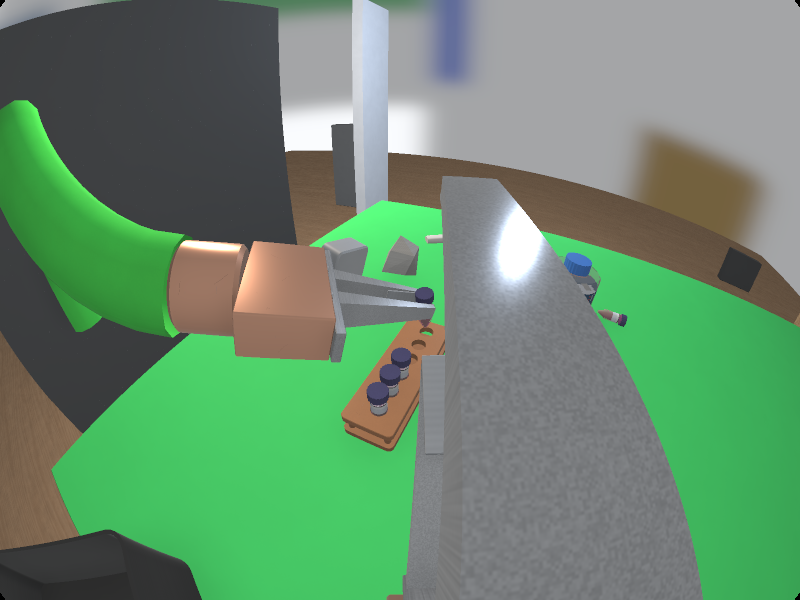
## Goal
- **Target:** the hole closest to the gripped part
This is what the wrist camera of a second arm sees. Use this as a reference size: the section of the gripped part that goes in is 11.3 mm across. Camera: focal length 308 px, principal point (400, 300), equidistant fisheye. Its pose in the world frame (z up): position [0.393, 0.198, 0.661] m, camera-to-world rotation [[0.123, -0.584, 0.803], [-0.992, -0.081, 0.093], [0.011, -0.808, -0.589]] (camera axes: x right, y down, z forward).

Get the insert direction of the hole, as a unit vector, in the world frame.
[0.00, 0.00, -1.00]

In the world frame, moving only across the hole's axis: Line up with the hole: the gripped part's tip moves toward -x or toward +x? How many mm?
+x, 3.0 mm

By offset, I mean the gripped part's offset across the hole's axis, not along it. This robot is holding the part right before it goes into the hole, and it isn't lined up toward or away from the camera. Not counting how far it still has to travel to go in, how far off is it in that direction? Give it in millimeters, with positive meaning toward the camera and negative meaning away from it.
+3.0 mm

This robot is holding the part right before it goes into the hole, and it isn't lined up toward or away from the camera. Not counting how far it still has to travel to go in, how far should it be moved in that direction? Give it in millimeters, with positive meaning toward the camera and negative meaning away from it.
-3.0 mm

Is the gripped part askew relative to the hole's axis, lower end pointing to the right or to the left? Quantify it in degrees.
Right, 4°

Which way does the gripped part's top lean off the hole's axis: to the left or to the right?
Left

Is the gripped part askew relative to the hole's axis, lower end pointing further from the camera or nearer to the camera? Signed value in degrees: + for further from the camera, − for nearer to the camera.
8

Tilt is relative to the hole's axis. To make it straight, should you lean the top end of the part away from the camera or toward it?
away

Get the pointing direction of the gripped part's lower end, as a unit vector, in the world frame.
[0.13, -0.07, -0.99]

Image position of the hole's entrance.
(426, 331)

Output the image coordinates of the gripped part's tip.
(425, 326)

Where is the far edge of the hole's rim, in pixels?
(426, 327)

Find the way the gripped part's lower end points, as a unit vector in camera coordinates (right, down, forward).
[0.07, 0.73, 0.68]

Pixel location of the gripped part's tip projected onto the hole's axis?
(427, 324)

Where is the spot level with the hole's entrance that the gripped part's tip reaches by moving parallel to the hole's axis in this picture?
(424, 334)
